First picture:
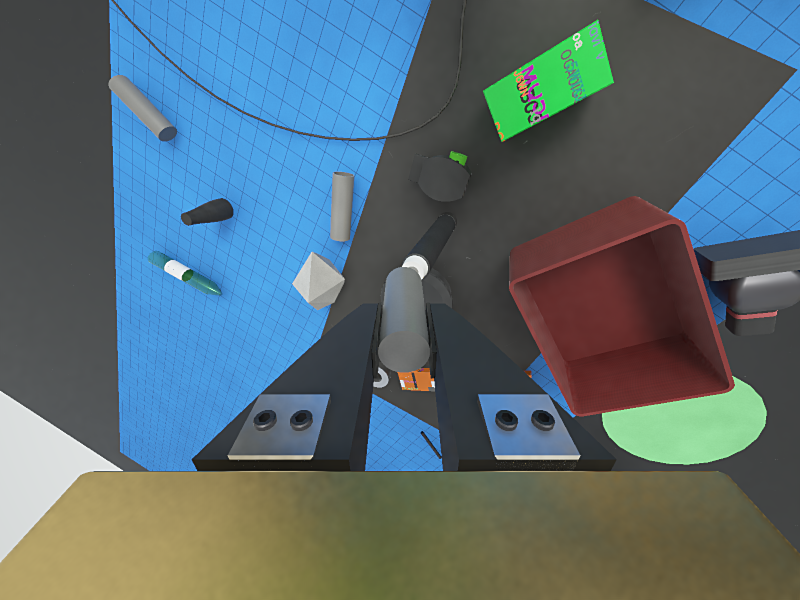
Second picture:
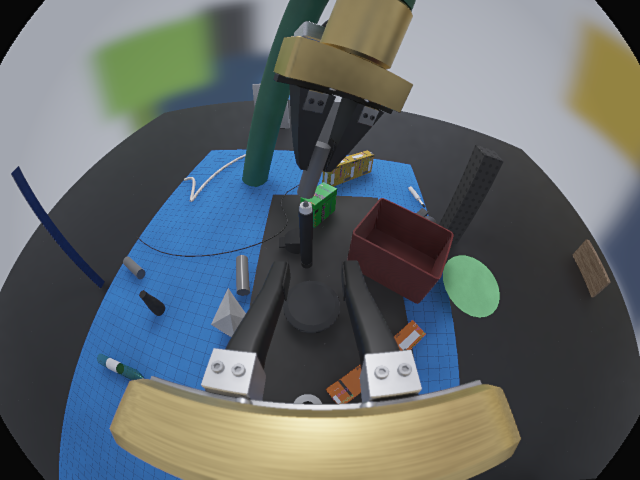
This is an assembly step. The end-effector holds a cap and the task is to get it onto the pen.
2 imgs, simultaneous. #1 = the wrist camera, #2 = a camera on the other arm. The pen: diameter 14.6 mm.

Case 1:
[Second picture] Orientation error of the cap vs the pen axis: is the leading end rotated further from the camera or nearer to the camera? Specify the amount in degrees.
Nearer, 6°
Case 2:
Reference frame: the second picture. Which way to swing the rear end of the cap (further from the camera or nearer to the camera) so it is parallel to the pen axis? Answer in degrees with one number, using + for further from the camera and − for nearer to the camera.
-6
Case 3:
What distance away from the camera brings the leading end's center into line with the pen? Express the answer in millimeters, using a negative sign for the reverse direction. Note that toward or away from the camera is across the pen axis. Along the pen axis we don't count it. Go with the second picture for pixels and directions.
-0.2
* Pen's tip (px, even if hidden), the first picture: [409, 275]
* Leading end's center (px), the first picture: [403, 283]
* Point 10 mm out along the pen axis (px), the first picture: [404, 283]
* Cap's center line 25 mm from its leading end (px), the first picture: [403, 307]
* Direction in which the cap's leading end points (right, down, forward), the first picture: [0.00, -0.47, 0.88]
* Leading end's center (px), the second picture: [305, 194]
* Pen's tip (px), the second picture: [305, 201]
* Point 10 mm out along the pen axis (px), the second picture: [305, 194]
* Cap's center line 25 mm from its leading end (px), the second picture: [311, 173]
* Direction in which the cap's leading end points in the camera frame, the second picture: [-0.30, 0.71, 0.64]
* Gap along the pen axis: 10.5 mm
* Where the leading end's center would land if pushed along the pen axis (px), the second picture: [305, 201]
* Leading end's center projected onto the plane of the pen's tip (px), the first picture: [409, 275]
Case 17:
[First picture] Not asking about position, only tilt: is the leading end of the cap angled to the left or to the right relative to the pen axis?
Left
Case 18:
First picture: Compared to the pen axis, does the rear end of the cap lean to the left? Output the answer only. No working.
No
